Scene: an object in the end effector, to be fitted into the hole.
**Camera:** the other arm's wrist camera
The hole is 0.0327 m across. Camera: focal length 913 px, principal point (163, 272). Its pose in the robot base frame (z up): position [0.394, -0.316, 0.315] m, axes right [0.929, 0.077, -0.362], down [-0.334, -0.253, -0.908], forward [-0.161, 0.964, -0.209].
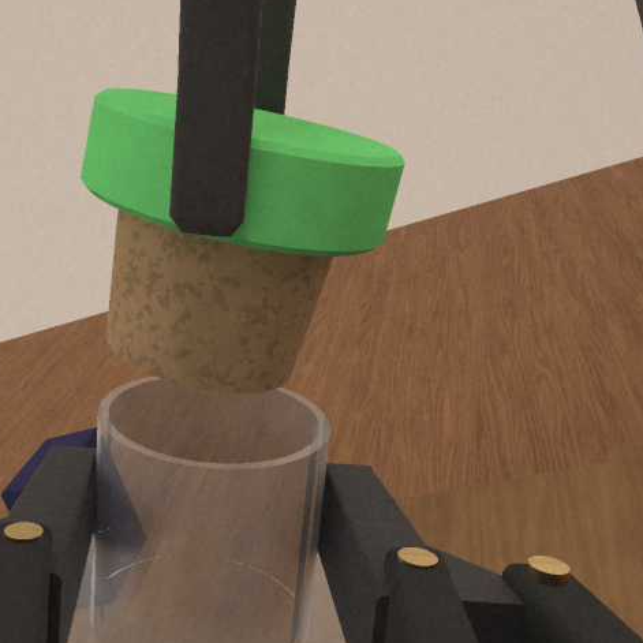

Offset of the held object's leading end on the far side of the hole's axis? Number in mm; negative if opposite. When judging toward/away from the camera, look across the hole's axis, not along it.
0.2
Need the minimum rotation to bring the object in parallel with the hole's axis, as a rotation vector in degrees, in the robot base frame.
[0, -8, 0]
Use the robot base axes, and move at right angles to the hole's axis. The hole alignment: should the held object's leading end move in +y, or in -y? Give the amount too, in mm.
-y, 0.2 mm
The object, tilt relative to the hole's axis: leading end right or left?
Left
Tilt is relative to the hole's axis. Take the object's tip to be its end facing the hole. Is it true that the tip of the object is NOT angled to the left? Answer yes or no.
no
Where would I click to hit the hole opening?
(213, 415)
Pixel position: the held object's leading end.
(198, 352)
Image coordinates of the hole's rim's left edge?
(109, 406)
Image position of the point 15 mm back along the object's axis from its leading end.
(219, 259)
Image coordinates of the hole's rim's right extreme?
(318, 423)
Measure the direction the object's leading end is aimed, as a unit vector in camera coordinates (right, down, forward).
[-0.19, 0.94, 0.27]
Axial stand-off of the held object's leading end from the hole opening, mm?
10.1 mm
